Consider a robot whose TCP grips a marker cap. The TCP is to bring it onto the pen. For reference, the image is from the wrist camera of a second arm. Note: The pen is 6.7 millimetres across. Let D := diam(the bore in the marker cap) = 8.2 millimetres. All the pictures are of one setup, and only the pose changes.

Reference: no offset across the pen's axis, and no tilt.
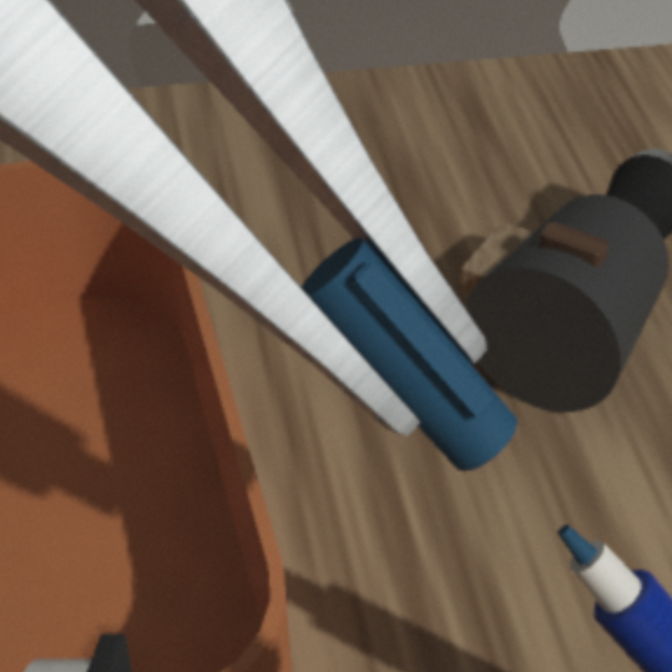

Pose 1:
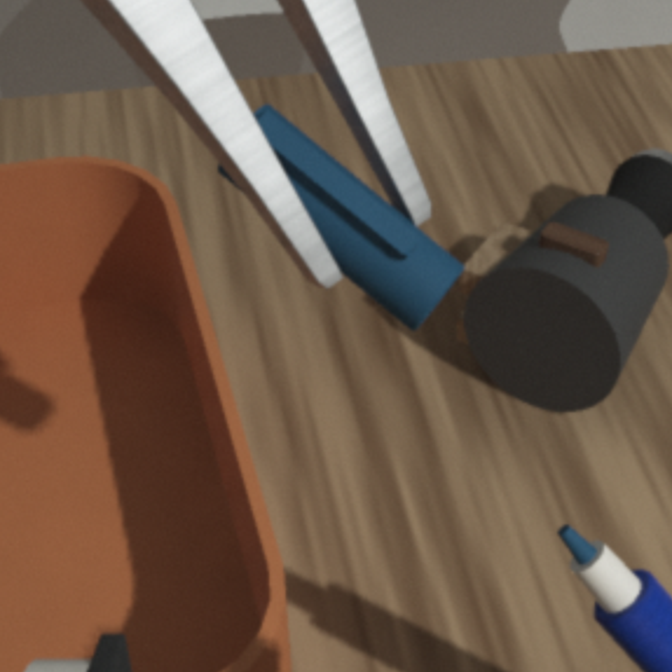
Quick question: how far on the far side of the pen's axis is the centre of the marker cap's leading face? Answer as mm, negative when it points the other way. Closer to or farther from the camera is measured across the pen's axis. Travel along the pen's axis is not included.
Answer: 1.9
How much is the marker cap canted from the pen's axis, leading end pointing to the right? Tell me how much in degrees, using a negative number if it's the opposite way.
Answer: 10
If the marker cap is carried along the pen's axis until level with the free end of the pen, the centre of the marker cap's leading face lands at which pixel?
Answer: [600, 488]
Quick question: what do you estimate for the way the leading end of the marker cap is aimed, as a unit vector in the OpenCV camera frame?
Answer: [0.78, 0.62, 0.10]

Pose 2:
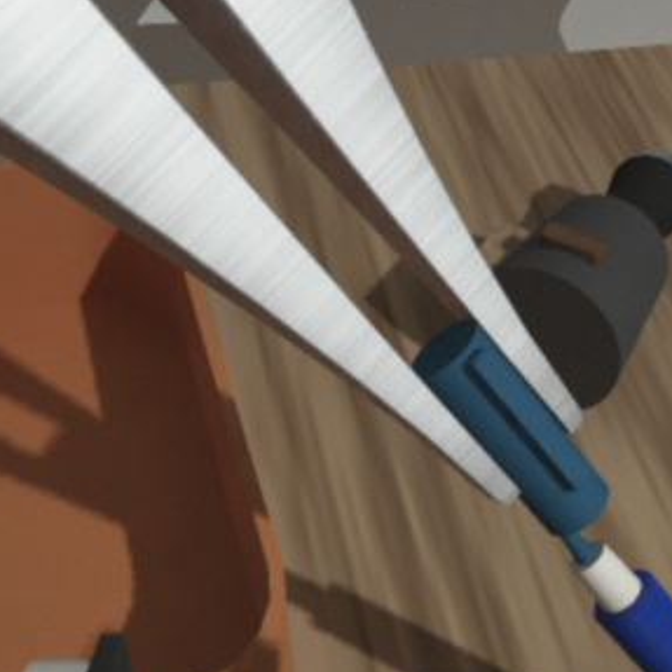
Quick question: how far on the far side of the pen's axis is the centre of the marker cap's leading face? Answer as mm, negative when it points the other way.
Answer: 0.8
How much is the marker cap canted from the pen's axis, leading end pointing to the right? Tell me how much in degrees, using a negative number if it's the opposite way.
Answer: -1
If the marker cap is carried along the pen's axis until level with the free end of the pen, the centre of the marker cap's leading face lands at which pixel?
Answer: [580, 511]
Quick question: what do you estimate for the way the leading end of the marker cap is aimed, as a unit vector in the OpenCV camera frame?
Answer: [0.60, 0.64, 0.48]

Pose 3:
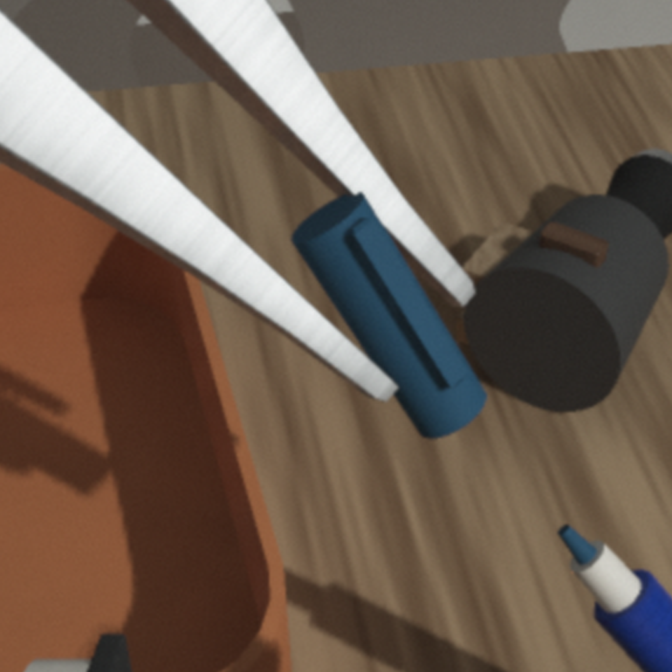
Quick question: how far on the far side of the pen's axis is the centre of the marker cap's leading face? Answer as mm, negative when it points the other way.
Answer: 3.6
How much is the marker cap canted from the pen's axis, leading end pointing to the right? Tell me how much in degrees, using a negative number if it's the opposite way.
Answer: -8
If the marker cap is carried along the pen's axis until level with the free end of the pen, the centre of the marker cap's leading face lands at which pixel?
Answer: [551, 524]
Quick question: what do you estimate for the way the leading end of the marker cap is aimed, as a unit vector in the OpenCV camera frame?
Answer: [0.49, 0.71, 0.50]

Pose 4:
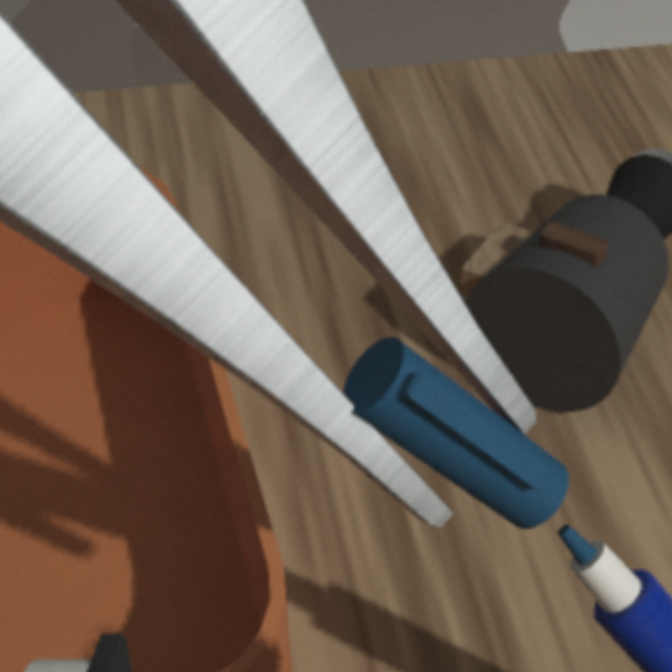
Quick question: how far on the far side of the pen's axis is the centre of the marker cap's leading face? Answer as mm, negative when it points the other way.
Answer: -2.9
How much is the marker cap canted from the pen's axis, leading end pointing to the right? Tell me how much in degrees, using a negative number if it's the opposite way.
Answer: 10
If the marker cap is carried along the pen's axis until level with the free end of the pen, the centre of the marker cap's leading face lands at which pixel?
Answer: [573, 534]
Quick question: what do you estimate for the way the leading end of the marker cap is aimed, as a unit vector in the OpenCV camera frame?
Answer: [0.68, 0.44, 0.58]

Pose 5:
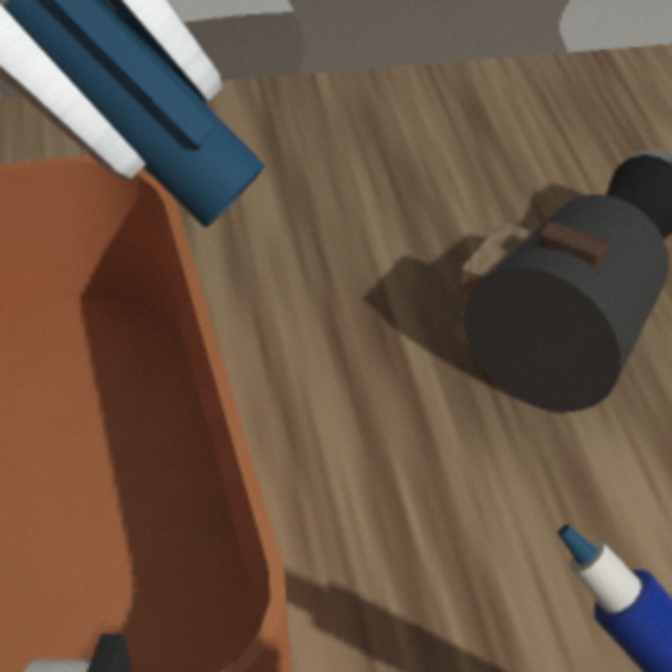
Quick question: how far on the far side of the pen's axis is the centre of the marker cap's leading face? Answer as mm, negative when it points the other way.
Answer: 2.6
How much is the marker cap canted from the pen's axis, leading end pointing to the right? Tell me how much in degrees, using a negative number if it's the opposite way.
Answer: 3
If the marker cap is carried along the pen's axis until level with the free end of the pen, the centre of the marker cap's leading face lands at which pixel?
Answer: [542, 536]
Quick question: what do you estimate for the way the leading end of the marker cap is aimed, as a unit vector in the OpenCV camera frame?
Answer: [0.70, 0.67, 0.25]

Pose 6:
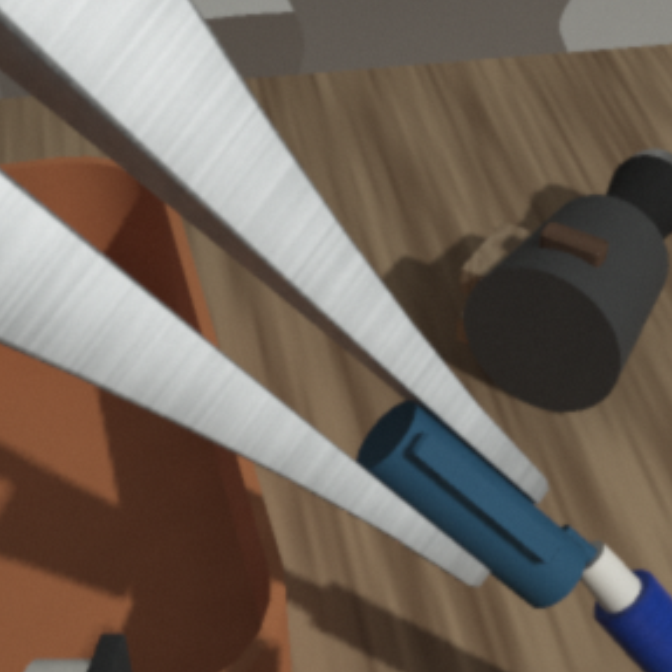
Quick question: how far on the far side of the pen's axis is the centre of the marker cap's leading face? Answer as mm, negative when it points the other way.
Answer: -9.9
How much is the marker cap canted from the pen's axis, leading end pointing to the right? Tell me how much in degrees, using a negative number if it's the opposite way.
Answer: 7
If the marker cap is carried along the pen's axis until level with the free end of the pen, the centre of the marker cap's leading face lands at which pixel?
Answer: [560, 580]
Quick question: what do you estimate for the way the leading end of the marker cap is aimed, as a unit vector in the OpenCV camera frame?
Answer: [0.70, 0.56, 0.44]

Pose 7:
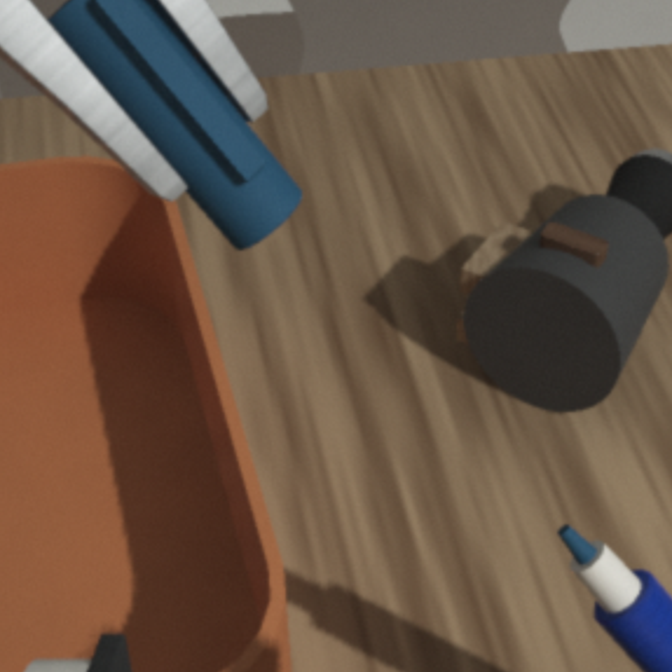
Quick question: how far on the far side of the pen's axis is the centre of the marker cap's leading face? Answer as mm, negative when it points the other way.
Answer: -0.6
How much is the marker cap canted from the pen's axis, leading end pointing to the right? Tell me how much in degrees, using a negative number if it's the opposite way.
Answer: -2
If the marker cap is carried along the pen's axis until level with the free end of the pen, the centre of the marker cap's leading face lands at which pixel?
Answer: [555, 539]
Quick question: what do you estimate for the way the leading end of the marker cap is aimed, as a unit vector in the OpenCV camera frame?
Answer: [0.59, 0.65, 0.48]
